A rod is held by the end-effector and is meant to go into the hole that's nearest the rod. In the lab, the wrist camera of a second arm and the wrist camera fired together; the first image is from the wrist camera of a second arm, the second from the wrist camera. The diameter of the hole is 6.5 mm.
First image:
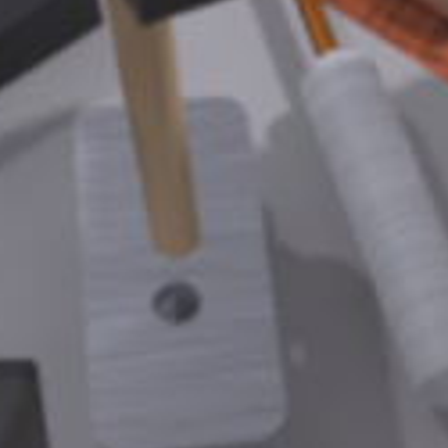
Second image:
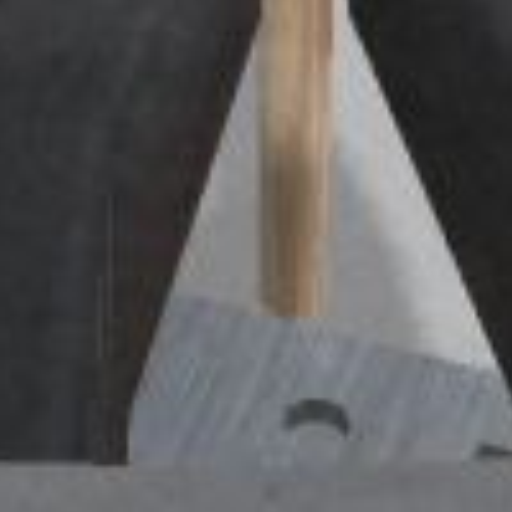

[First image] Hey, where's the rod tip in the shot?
(176, 238)
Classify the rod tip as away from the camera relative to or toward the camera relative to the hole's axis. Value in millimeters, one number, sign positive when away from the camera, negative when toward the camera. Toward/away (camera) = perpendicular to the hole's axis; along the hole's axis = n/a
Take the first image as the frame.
-2.4
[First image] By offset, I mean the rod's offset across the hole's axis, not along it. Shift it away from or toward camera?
Away
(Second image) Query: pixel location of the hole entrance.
(316, 424)
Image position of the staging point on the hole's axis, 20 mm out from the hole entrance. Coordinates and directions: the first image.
(161, 216)
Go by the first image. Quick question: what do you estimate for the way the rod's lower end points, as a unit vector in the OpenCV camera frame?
[0.01, 0.42, 0.91]
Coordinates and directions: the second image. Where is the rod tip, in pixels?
(291, 297)
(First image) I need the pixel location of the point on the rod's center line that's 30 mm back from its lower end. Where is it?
(147, 65)
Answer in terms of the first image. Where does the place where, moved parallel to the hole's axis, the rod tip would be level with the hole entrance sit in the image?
(188, 316)
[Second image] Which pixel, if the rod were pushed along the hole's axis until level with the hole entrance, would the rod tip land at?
(288, 428)
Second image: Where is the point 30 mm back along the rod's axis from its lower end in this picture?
(295, 33)
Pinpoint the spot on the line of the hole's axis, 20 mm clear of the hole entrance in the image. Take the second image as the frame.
(321, 282)
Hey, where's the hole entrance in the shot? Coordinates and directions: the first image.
(177, 302)
